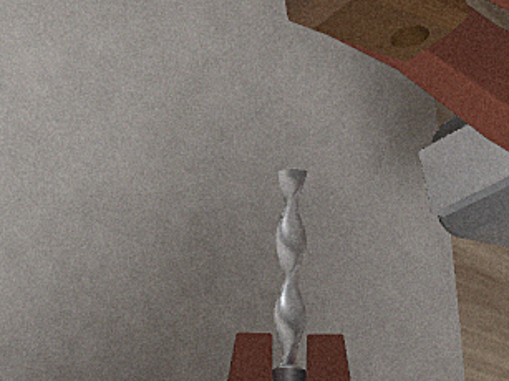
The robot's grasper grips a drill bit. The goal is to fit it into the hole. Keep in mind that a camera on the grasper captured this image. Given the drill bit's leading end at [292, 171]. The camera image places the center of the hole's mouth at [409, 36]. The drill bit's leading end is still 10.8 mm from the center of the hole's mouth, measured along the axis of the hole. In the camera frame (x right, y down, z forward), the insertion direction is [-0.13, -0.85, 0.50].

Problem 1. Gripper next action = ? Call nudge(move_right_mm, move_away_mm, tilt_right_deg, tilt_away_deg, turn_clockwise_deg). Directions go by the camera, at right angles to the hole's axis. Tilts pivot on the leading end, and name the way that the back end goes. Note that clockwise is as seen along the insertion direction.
nudge(20.3, -14.1, 8, 0, 0)
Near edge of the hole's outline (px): [409, 26]
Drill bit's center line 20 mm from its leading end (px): [290, 302]
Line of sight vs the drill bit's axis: 68°
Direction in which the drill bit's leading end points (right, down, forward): [0.01, -0.87, 0.49]
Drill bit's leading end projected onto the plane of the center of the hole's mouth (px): [283, 108]
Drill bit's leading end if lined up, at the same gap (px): [425, 104]
